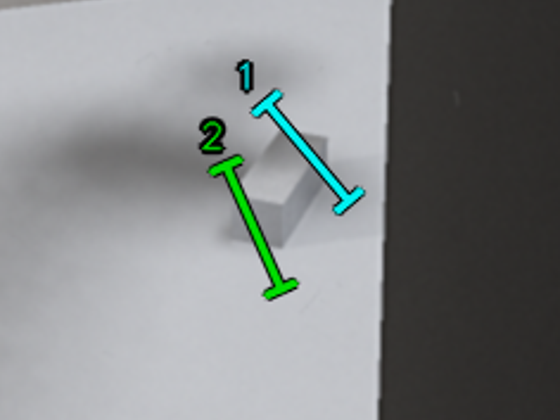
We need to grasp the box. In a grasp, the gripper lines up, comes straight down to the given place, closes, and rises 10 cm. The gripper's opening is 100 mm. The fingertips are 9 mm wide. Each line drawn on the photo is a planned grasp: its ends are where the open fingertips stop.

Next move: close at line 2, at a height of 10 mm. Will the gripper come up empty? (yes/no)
yes
